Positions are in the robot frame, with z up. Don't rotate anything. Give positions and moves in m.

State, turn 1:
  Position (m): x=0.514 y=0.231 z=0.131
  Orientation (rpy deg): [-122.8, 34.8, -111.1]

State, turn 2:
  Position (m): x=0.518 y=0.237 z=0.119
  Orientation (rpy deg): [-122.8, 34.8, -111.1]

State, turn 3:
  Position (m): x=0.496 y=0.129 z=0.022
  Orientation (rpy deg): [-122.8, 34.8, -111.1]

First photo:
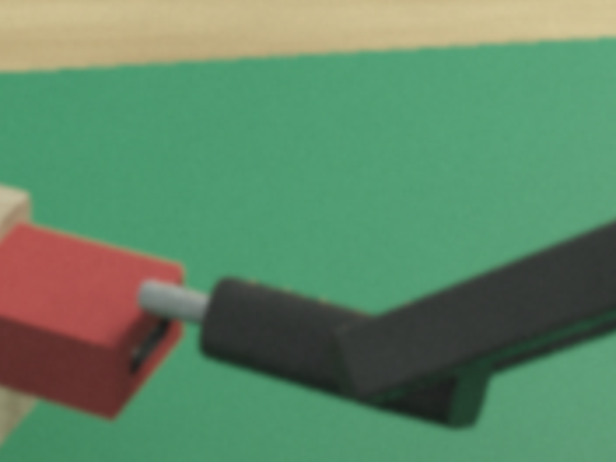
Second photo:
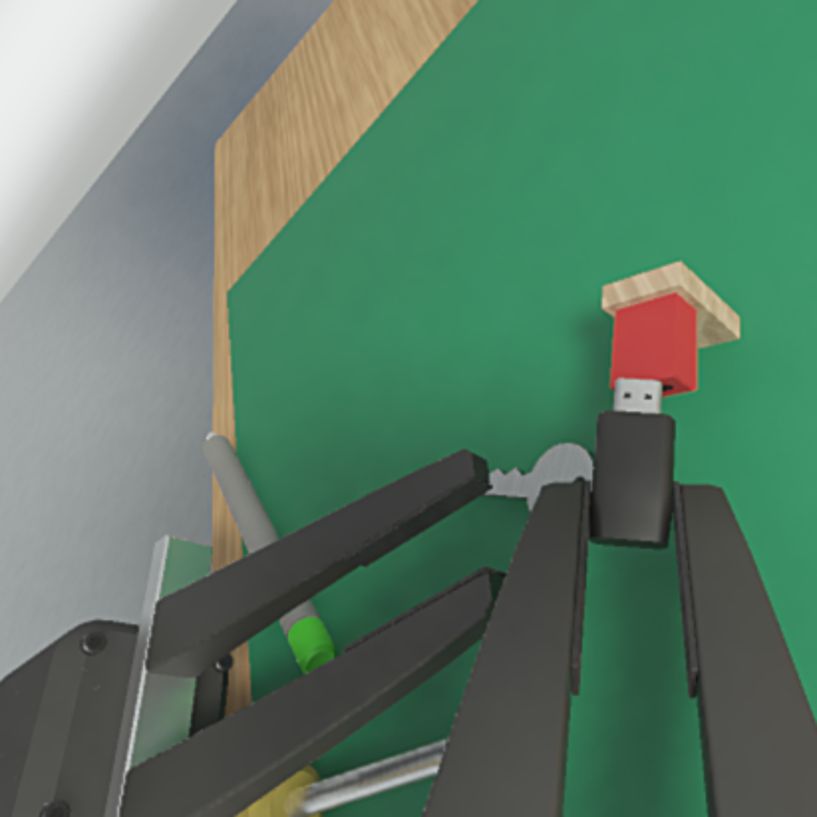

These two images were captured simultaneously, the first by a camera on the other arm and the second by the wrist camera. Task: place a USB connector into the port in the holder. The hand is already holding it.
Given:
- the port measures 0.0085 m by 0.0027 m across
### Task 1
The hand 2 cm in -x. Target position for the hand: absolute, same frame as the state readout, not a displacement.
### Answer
x=0.476 y=0.129 z=0.022
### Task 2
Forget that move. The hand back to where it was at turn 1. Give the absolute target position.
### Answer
x=0.514 y=0.231 z=0.131
